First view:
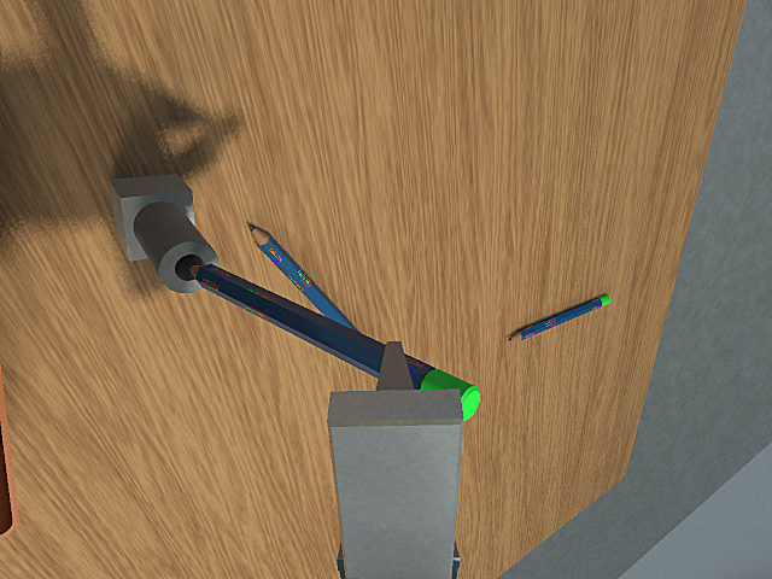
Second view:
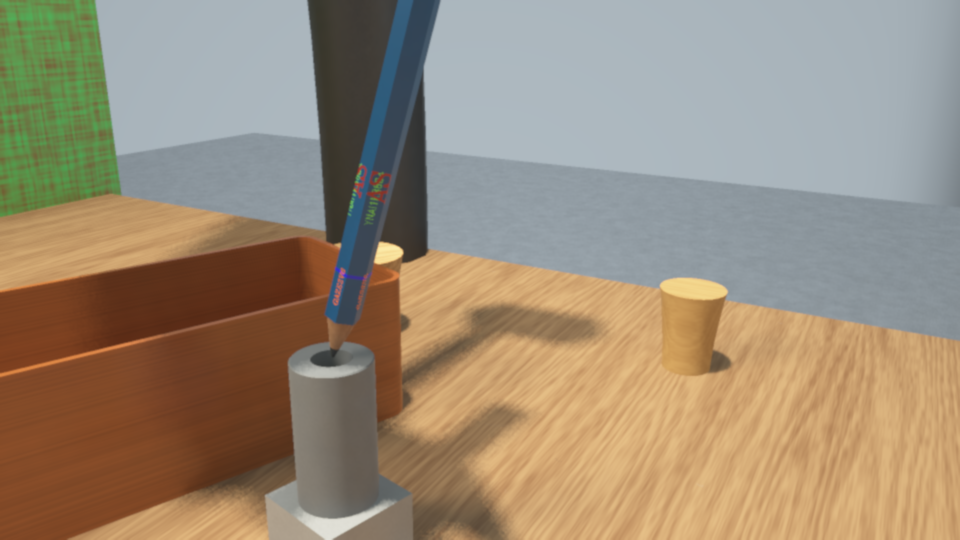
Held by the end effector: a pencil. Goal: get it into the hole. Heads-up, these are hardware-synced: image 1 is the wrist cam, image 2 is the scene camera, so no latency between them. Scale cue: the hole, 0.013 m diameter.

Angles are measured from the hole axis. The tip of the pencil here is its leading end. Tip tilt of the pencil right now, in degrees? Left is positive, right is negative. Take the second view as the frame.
+14°
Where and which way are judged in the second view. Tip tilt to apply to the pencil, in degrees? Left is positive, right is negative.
-14°
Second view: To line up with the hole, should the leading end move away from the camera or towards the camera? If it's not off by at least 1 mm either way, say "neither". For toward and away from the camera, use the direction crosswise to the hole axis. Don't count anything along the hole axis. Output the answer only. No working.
neither
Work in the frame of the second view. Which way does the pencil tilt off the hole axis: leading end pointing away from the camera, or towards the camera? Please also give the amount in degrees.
7° away
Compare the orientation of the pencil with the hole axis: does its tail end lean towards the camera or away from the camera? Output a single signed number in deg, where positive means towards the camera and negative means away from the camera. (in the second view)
+7
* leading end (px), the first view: (189, 266)
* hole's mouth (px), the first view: (189, 267)
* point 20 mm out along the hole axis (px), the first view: (204, 288)
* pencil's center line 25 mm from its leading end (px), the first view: (220, 282)
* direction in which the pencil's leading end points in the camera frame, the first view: [-0.74, -0.28, 0.61]
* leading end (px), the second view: (332, 356)
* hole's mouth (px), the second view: (331, 358)
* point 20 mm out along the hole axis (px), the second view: (328, 296)
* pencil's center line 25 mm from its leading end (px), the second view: (350, 284)
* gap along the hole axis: 0 mm
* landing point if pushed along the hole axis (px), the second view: (332, 357)
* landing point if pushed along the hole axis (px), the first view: (189, 266)
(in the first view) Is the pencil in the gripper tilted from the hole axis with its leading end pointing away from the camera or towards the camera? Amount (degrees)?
1° away
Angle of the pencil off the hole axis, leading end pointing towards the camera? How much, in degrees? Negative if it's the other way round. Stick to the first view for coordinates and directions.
-1
